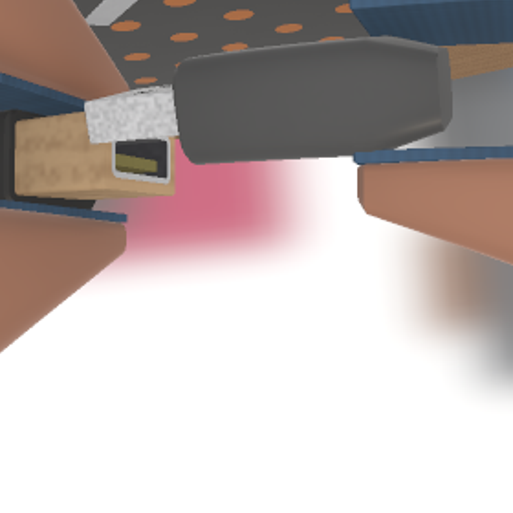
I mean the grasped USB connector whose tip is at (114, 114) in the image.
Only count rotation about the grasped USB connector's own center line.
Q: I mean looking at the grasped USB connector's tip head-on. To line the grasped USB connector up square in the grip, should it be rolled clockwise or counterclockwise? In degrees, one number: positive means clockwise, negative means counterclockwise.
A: -17
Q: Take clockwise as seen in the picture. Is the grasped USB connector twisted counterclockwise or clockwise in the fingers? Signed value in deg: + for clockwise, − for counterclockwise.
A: -17
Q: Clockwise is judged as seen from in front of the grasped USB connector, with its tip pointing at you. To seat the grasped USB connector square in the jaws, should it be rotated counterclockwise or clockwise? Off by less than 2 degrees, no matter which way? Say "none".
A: Counterclockwise
